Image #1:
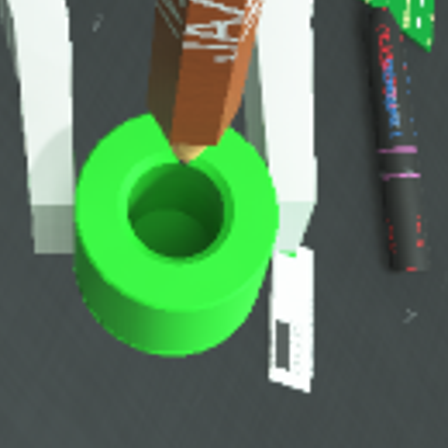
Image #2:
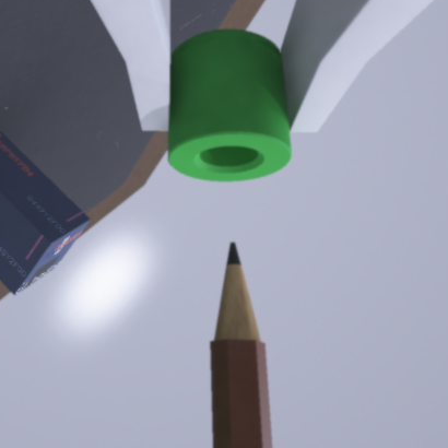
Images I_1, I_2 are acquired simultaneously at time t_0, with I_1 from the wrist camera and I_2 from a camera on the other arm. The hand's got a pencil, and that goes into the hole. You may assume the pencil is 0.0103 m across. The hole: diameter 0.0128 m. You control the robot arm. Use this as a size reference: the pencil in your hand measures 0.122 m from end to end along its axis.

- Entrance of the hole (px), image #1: (176, 207)
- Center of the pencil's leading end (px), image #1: (183, 161)
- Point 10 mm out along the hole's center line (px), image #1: (180, 182)
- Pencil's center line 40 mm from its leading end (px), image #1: (204, 31)
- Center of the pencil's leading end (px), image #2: (232, 242)
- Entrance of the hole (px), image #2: (228, 160)
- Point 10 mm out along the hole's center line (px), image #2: (230, 204)
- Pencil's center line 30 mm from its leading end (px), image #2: (240, 410)
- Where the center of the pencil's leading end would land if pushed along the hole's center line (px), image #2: (228, 160)
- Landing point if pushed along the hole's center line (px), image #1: (176, 207)
